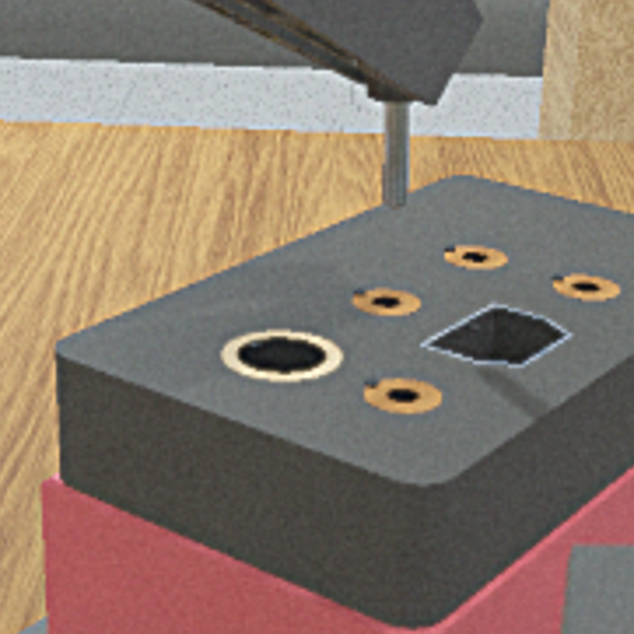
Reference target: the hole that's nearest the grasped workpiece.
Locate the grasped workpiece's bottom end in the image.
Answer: (395,204)
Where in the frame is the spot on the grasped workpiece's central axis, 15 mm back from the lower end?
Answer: (396,111)
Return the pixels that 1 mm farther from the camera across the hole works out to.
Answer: 2.4
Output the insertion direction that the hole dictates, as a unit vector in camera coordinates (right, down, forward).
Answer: [-0.03, 0.91, 0.41]
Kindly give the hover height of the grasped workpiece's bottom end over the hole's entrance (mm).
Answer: 16.1 mm
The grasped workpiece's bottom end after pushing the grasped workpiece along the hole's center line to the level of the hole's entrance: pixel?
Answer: (390,302)
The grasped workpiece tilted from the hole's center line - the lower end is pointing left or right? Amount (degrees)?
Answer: Right, 2.1 deg
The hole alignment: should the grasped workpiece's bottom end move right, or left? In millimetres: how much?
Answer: Left, 0.5 mm
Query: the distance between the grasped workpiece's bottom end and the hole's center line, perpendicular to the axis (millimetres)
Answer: 0.6 mm
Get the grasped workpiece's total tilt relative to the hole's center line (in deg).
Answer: 7.5 deg
